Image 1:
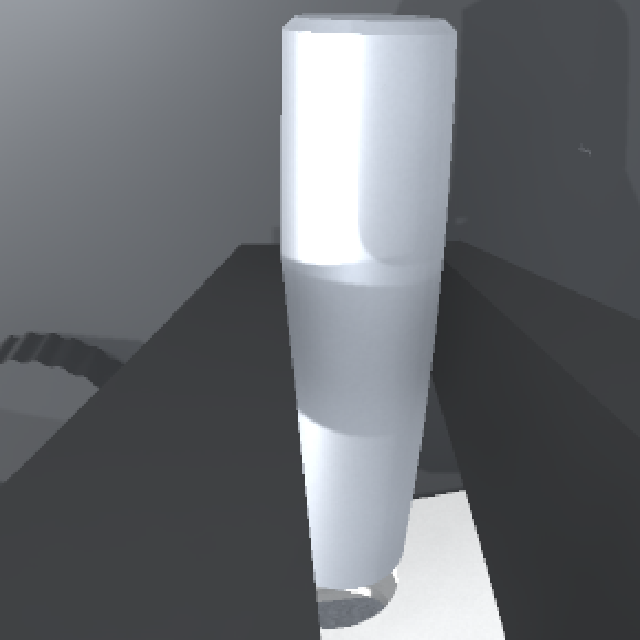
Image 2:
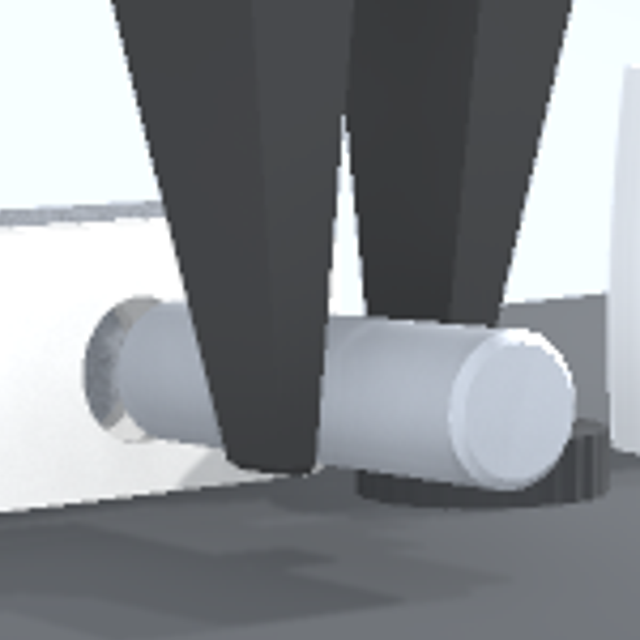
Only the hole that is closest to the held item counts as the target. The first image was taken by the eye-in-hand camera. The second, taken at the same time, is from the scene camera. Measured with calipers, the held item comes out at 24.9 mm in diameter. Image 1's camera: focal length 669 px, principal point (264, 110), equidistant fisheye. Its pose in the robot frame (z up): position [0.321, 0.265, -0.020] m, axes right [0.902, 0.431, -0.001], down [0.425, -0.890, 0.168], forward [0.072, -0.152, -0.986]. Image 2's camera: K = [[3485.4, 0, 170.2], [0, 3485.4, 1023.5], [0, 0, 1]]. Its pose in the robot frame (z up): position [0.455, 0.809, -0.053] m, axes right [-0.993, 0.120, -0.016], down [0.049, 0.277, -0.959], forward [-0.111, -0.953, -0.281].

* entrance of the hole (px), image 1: (333, 580)
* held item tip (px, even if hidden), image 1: (340, 549)
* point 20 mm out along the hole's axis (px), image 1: (328, 517)
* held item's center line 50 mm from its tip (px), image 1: (357, 342)
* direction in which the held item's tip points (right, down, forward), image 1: [0.00, 0.98, 0.18]
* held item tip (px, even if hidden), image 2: (171, 370)
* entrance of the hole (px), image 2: (140, 370)
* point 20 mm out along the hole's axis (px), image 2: (210, 378)
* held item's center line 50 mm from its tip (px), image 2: (330, 389)
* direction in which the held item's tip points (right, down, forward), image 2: [-0.54, -0.22, 0.82]
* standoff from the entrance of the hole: 1.1 cm
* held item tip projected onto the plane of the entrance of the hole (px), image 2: (132, 366)
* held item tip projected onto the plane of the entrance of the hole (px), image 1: (342, 582)
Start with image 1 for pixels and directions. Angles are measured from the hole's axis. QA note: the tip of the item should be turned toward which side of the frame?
Right
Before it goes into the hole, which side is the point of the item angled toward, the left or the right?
It's angled toward the left.
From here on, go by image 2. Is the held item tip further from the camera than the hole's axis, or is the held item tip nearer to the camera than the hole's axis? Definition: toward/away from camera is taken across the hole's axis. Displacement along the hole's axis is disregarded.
nearer
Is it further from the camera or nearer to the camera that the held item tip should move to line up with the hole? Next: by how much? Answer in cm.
further, 0.2 cm
